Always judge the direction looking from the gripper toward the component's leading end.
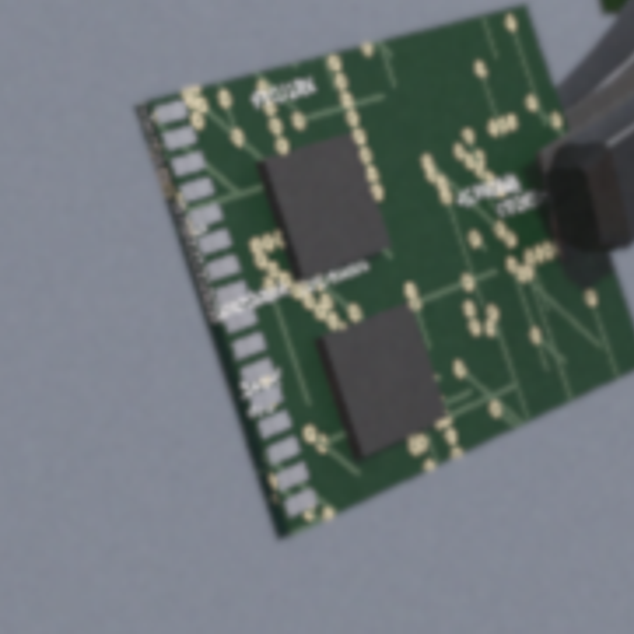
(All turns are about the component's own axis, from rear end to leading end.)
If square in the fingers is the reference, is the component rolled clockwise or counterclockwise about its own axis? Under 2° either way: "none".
clockwise
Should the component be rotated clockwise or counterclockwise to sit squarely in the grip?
counterclockwise
